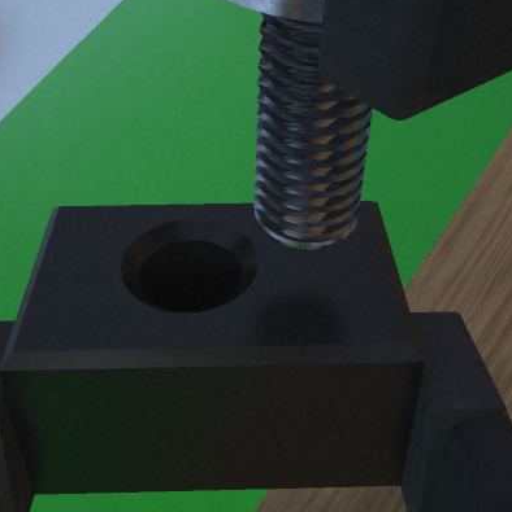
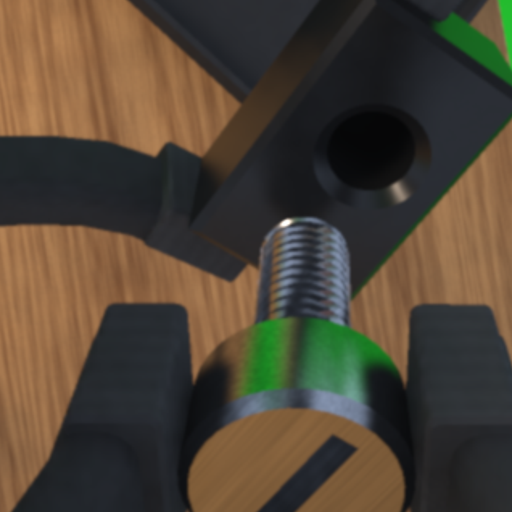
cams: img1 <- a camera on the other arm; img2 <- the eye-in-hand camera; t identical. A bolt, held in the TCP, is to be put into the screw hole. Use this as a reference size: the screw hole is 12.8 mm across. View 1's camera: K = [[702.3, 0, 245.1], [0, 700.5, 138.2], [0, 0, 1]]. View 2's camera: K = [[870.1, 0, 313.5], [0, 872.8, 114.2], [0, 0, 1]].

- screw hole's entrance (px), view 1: (189, 262)
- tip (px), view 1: (305, 216)
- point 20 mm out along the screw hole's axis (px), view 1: (181, 122)
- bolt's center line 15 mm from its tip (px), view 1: (315, 103)
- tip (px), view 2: (305, 251)
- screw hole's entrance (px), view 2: (372, 158)
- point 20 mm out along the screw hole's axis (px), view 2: (387, 234)
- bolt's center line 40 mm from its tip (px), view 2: (296, 488)
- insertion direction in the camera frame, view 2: [-0.03, -0.41, 0.91]
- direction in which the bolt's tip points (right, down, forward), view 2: [0.01, -0.42, 0.91]
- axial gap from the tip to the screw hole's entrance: 8.6 mm
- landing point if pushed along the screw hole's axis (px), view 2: (304, 218)
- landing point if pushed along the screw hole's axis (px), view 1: (302, 272)
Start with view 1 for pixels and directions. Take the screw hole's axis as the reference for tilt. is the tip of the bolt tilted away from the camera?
yes
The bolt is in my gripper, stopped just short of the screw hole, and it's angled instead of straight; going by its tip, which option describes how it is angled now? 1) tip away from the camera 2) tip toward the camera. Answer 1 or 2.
1
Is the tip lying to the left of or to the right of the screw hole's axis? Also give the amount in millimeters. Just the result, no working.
right, 13.6 mm
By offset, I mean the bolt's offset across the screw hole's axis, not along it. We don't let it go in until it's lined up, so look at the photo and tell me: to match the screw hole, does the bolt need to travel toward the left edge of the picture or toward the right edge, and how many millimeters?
Toward the left edge, 13.6 mm
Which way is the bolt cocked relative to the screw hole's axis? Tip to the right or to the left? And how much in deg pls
left, 1°
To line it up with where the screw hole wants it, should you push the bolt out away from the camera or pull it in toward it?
Push out
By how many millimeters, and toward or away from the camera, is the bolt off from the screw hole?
1.9 mm toward the camera.
